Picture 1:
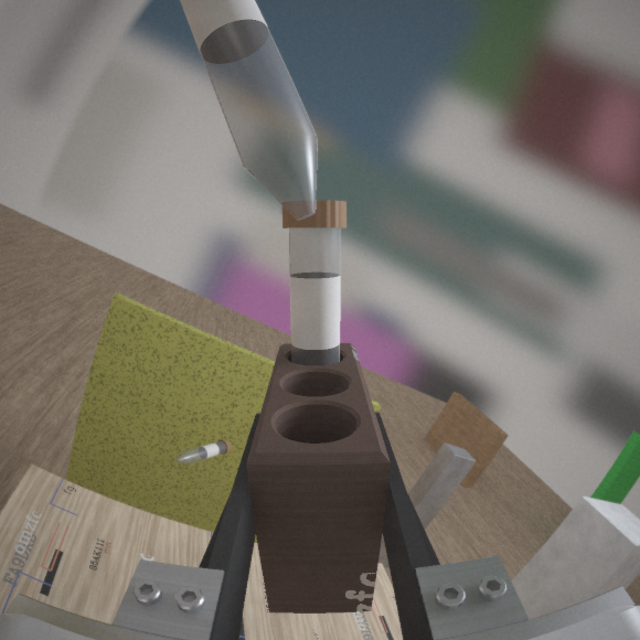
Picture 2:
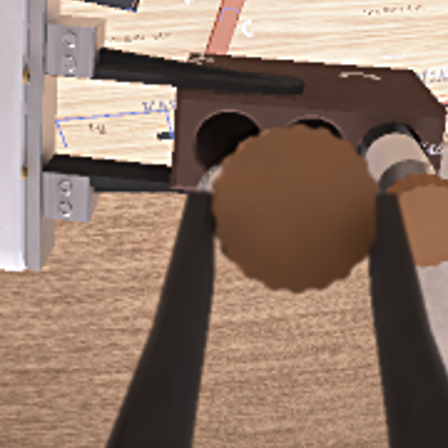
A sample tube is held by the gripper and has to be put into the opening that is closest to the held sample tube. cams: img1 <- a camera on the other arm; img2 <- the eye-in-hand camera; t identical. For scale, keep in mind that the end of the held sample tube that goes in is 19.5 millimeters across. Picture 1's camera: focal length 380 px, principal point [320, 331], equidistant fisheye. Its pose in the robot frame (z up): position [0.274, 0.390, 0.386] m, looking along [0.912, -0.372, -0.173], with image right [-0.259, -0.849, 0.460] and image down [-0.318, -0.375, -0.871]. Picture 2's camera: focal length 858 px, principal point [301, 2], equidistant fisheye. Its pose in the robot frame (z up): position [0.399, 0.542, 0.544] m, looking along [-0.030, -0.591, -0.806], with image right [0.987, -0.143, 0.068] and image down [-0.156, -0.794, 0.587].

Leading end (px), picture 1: [306, 216]
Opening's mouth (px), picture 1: [315, 419]
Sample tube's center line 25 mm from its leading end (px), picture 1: [270, 127]
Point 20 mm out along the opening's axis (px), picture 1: [315, 350]
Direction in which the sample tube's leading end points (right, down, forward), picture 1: [0.36, 0.92, 0.16]
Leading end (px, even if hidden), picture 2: [227, 199]
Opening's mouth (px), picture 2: [229, 145]
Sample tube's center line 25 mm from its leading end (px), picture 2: [237, 200]
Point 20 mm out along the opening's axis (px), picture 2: [227, 165]
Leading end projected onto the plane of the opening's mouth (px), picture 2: [231, 140]
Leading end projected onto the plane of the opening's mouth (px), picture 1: [309, 418]
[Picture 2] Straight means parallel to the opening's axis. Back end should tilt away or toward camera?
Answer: away
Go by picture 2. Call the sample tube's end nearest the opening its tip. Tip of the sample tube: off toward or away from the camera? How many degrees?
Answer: Away, 21°
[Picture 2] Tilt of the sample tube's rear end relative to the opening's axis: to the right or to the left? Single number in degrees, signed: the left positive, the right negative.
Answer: -5
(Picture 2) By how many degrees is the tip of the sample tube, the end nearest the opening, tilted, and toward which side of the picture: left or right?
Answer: 5° to the left
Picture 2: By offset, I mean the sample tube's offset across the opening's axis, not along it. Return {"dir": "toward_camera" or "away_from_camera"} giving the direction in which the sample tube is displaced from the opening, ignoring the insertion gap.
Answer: {"dir": "toward_camera"}
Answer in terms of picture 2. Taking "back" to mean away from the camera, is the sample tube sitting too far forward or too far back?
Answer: too far forward
